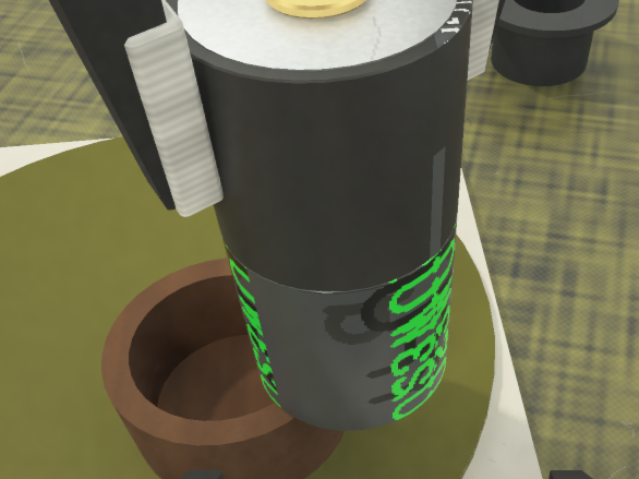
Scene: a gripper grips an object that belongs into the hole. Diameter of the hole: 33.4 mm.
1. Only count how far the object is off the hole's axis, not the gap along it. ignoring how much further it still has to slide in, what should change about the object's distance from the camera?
make it farther
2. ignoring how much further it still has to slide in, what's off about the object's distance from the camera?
it's too close
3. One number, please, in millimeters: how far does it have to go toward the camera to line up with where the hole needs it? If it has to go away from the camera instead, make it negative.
-8.3 mm
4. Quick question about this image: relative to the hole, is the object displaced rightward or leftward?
It's displaced rightward.
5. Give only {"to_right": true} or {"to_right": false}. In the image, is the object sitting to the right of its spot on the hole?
{"to_right": true}
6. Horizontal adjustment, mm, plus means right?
-21.7 mm
